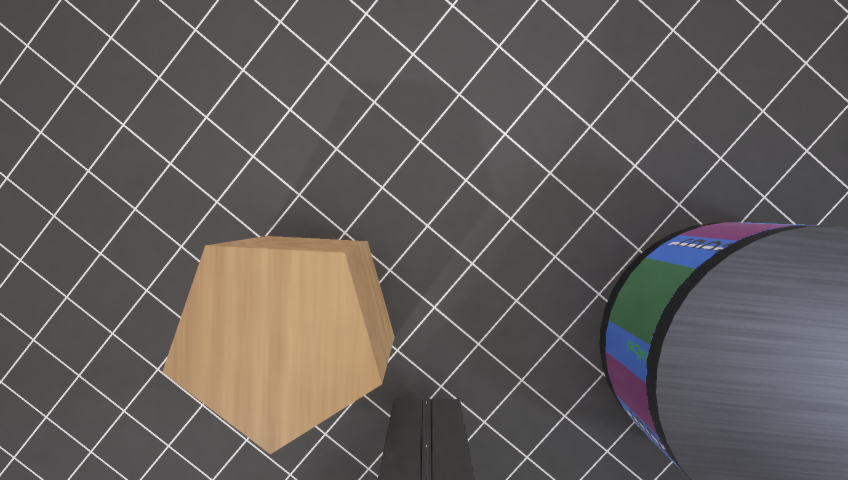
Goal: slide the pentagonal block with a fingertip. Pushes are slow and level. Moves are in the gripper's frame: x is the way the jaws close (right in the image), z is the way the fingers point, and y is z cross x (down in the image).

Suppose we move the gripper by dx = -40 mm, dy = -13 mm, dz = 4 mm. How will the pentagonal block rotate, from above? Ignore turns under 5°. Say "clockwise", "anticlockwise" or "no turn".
clockwise

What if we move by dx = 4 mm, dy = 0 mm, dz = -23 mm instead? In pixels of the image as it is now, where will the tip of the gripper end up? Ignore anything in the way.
[440, 479]

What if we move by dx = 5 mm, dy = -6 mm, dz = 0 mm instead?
[441, 402]
